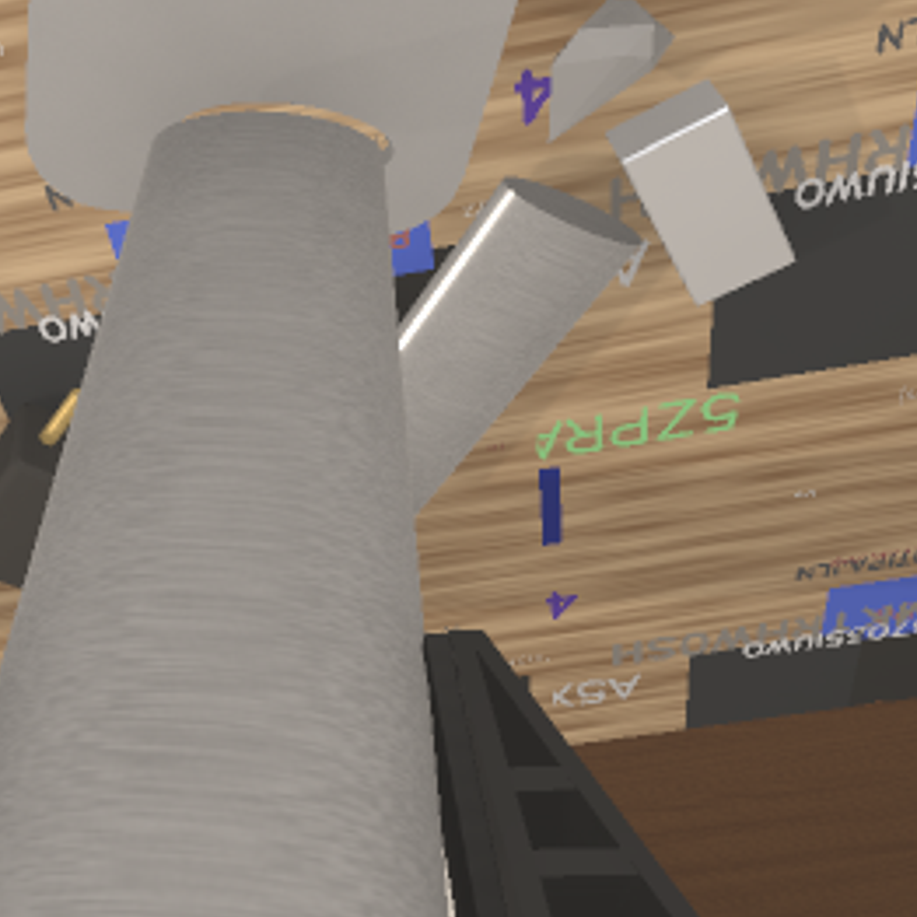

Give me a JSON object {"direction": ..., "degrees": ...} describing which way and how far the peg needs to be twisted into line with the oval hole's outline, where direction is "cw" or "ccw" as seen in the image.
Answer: {"direction": "cw", "degrees": 7}
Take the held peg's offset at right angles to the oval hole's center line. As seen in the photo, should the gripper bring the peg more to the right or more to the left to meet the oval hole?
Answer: It should bring it more to the right.
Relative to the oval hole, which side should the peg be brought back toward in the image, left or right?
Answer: Right
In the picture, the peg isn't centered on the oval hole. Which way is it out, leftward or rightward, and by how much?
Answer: Leftward, 3.3 mm
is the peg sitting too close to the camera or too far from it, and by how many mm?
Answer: too close to the camera, 5.0 mm
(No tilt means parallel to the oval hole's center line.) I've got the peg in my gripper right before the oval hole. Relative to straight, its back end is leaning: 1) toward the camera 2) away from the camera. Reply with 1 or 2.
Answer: 1
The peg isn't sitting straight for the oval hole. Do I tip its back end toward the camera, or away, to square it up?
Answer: Away
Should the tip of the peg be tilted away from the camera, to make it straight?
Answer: No
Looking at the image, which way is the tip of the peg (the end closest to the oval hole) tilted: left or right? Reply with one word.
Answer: right
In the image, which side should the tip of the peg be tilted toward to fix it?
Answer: Left
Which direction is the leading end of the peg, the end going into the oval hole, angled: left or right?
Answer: right
